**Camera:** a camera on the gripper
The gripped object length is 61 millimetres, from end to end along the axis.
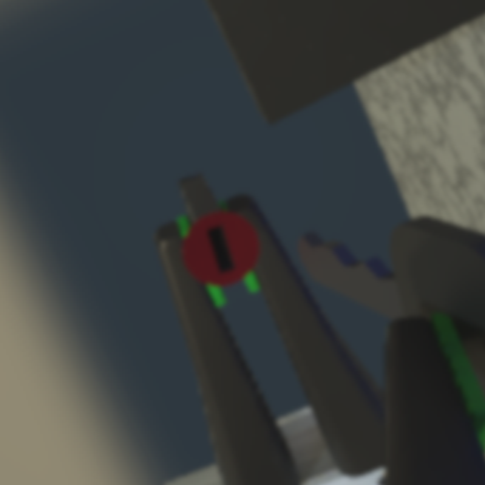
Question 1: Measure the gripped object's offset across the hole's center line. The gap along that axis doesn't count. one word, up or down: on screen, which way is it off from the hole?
up

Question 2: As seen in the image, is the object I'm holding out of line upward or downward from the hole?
upward

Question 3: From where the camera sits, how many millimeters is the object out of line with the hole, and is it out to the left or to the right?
11.9 mm, to the right

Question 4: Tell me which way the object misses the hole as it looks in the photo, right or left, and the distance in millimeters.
Right, 11.9 millimeters

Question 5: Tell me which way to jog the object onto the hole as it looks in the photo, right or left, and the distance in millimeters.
Left, 11.9 millimeters

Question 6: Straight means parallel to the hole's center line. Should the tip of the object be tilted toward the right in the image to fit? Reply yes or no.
yes

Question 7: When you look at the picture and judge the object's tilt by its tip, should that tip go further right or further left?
The tip should go further right.

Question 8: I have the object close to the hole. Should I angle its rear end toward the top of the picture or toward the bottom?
Bottom
